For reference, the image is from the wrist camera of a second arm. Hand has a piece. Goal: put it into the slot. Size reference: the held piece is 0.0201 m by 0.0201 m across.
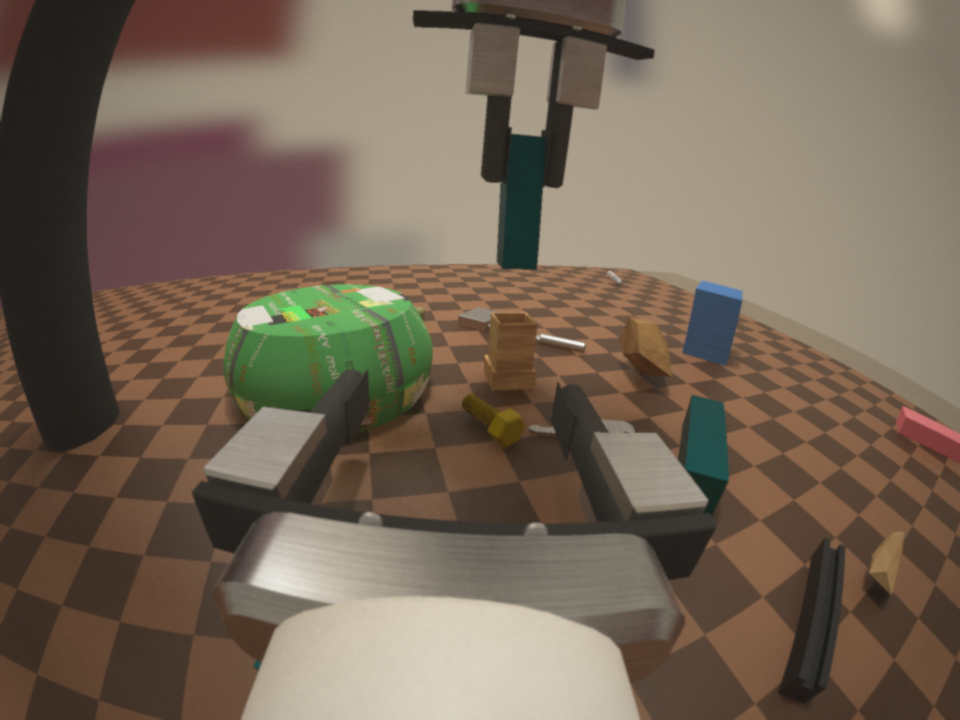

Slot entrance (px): (513, 318)
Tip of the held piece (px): (516, 265)
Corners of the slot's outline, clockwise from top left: (493, 313), (524, 313), (535, 323), (500, 323)
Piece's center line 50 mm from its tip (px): (521, 180)
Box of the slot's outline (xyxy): [493, 313, 535, 323]
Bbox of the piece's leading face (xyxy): [496, 262, 537, 270]
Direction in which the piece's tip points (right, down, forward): [-0.04, 0.91, 0.40]
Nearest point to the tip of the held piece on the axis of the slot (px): (517, 265)
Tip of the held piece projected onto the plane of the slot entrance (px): (511, 318)
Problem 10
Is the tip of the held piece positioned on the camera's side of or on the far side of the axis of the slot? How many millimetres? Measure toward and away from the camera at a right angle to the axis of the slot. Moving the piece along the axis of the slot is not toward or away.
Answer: Camera's side, 1 mm
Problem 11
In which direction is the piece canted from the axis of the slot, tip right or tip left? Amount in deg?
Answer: 0°
